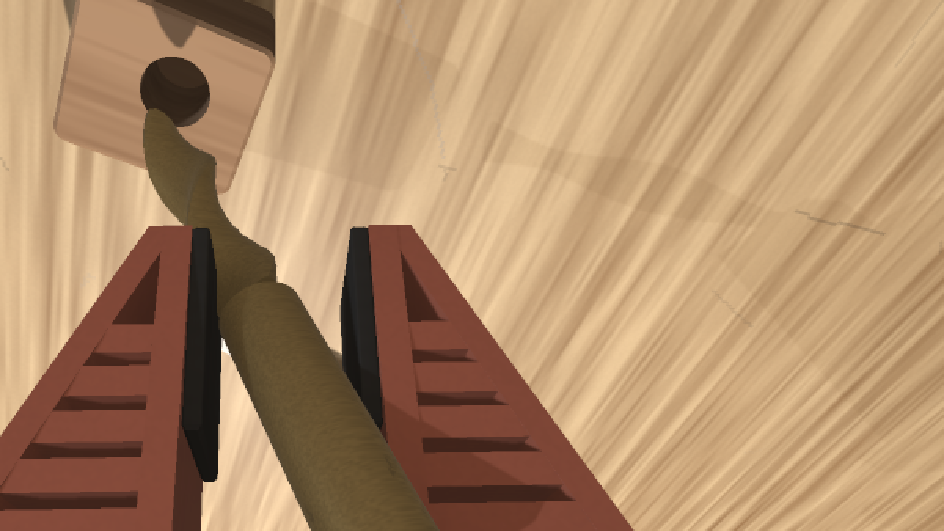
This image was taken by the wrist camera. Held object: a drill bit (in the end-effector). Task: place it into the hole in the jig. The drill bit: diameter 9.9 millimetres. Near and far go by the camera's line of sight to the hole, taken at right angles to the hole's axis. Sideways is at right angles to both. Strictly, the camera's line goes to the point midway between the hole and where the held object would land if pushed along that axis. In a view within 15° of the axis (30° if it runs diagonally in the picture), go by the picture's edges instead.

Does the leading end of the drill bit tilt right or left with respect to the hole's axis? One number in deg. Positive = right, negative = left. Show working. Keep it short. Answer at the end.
Leading end at (165, 135)
50 mm back along its center line: (274, 342)
If it were straight, that would be at (106, 328)
The difference has a component of 164.7 px right
At about 9.43 px/mm, that's 164.7 / 9.43 = 17.5 mm
Its tail end leans asin(17.5 / 50) = 20° that way, so its leading end points left
=> -20
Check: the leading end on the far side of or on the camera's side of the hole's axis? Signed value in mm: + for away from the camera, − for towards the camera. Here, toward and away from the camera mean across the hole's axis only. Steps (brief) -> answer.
Leading end at (165, 135), hole at (175, 92)
Gap along the axis ≈ 15.4 mm
Pushed straight in, it lands at (176, 100)
Its miss has a component of 6.7 px away from the camera
Scale that way ≈ 5.67 px/mm
Offset = 6.7 / 5.67 = 1.2 mm
=> 1.2
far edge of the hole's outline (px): (165, 124)
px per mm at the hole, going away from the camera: 5.7
